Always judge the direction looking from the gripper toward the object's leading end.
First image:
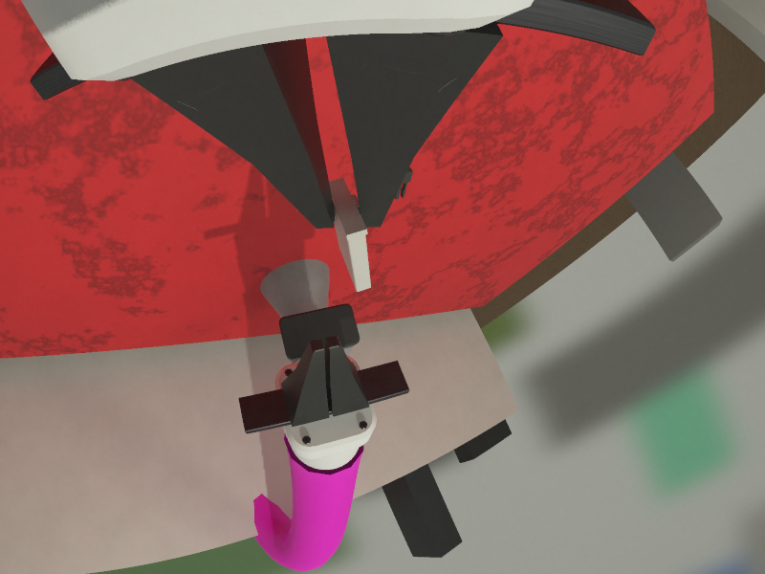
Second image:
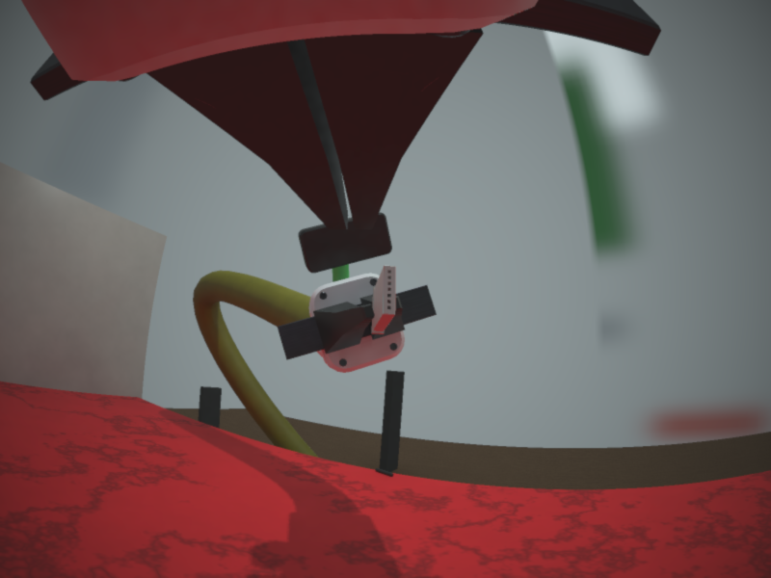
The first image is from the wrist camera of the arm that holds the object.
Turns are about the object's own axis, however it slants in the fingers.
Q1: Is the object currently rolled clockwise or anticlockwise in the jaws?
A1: Anticlockwise
